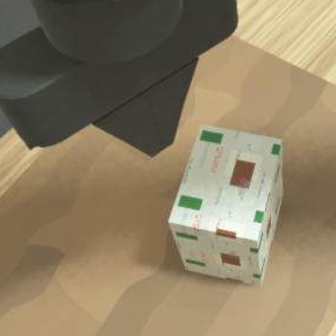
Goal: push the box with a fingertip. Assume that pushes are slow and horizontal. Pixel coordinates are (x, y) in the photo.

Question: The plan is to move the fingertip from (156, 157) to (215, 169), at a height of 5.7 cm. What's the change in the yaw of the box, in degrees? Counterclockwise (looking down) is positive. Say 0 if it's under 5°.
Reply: -26
